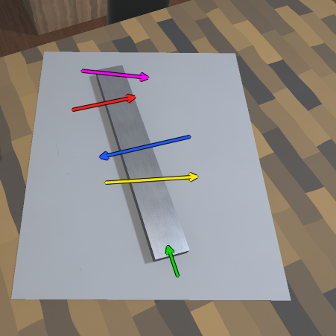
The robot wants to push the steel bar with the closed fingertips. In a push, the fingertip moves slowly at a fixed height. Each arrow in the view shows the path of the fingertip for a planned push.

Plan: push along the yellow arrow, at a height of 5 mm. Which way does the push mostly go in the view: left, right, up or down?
right

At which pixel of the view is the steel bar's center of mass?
(135, 150)

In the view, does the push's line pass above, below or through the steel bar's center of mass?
Below it

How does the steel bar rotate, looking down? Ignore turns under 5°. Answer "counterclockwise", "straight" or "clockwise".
counterclockwise
